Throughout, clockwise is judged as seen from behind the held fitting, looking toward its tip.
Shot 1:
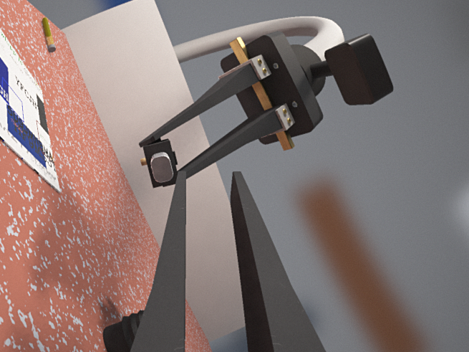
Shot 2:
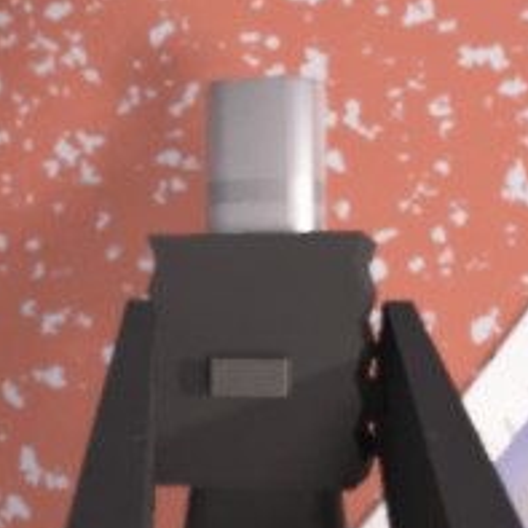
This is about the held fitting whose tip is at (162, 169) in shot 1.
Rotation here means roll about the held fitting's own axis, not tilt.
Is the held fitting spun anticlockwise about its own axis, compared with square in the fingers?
Yes

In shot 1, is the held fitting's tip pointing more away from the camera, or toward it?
Toward
